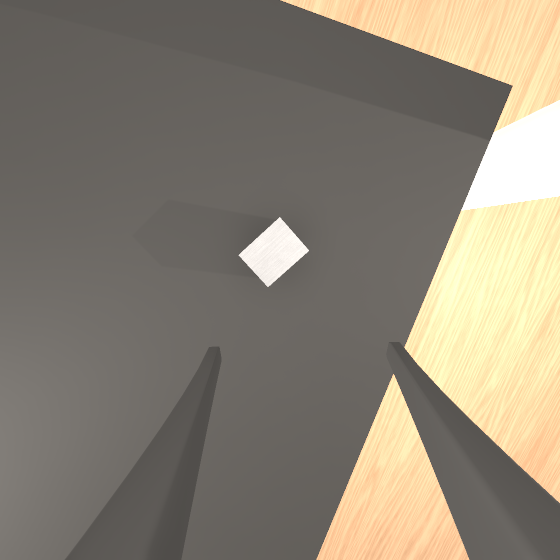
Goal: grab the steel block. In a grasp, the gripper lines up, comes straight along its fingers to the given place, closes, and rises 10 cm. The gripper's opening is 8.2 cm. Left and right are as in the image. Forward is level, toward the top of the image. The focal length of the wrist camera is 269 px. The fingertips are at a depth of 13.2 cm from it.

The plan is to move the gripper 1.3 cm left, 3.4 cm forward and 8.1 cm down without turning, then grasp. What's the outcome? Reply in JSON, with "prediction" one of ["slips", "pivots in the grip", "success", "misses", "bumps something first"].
{"prediction": "misses"}

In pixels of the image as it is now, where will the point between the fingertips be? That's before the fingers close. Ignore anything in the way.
(278, 264)

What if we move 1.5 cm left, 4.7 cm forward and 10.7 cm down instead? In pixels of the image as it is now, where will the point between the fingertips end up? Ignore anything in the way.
(276, 247)

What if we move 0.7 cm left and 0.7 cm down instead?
(289, 345)

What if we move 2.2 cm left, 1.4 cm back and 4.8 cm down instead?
(264, 341)

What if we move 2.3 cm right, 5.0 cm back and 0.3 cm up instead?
(348, 446)
